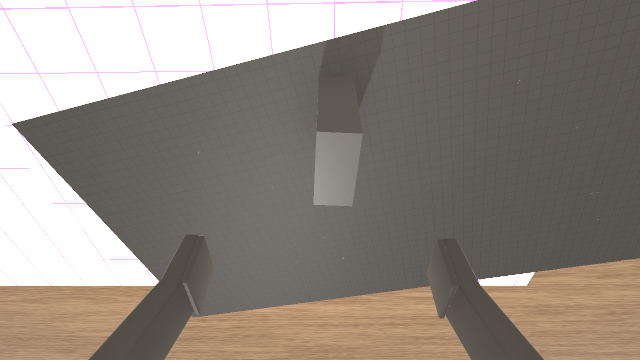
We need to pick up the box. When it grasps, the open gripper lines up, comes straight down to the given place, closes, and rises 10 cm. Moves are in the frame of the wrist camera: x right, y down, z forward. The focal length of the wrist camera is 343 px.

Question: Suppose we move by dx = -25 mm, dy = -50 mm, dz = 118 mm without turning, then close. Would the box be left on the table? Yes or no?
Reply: Yes

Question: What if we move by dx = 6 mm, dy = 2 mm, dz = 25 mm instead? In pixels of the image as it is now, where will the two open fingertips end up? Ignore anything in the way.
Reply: (241, 244) and (427, 247)

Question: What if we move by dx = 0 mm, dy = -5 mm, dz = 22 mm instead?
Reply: (225, 231) and (415, 234)
